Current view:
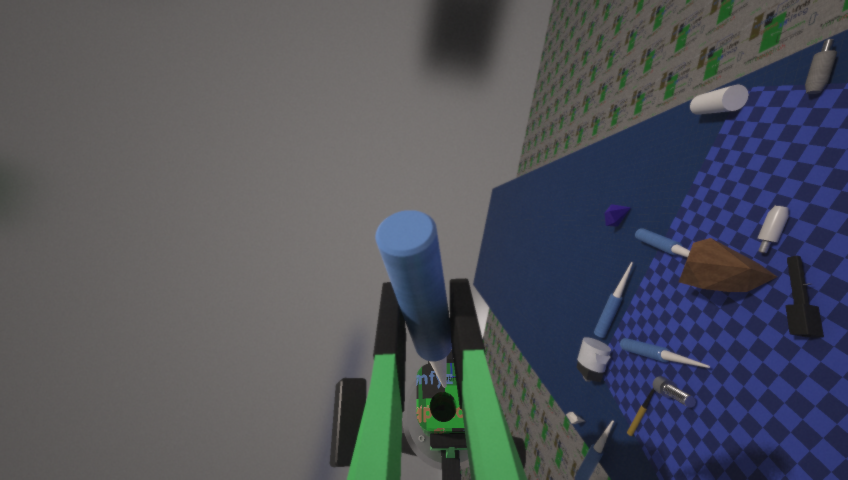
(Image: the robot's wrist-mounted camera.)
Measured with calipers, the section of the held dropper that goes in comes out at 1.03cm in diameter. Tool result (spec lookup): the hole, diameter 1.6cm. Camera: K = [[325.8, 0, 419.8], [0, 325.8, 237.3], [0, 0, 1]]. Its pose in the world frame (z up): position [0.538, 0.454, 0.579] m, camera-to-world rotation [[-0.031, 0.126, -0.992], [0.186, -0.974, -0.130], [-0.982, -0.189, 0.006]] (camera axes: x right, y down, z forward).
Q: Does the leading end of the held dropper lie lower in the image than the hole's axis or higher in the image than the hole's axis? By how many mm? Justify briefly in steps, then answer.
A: Tip at x=444, y=385, hole at x=443, y=406
Gap along the axis ≈ 27.2 mm
Pushed straight in, it lands at x=444, y=394
Its miss has a component of 11.8 px toward the top of the picture
Scale that way ≈ 1.87 px/mm
Offset = 11.8 / 1.87 = 6.3 mm
Final answer: 6.3 mm higher

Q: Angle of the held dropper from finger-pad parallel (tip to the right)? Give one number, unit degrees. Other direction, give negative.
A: 5

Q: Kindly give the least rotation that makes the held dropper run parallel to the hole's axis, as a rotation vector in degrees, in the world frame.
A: [-3, 5, -6]

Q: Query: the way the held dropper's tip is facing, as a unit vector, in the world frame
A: [-0.65, -0.71, -0.25]

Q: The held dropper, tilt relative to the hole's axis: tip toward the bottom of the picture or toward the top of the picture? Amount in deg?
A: 7 degrees down

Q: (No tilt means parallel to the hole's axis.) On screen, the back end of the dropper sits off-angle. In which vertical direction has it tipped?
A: Up

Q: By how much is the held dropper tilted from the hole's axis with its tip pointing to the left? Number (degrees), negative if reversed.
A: -5

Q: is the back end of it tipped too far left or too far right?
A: left

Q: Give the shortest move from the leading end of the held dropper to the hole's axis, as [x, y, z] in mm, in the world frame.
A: [4.2, -4.8, -0.2]
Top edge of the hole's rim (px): x=442, y=391
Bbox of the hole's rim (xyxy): [429, 391, 456, 422]
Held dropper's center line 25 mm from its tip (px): x=440, y=368
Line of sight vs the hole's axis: 7 degrees
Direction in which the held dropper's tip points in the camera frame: [0.14, 0.66, 0.74]
